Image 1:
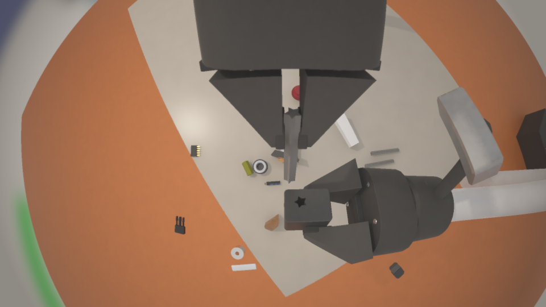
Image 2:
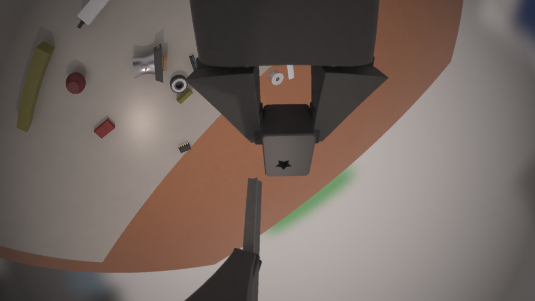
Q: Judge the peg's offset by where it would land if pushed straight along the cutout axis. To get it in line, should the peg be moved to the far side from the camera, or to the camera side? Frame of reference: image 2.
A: To the camera side, 9 mm.
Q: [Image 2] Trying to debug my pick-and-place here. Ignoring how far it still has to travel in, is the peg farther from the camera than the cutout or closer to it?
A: Farther
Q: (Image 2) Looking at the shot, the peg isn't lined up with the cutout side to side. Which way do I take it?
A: Right
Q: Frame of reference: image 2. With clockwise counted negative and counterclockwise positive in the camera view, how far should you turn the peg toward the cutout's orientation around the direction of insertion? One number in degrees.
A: -8°
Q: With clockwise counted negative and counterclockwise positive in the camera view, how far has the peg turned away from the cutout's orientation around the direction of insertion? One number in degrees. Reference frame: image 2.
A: +8°
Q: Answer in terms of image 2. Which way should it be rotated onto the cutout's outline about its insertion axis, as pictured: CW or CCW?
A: CW
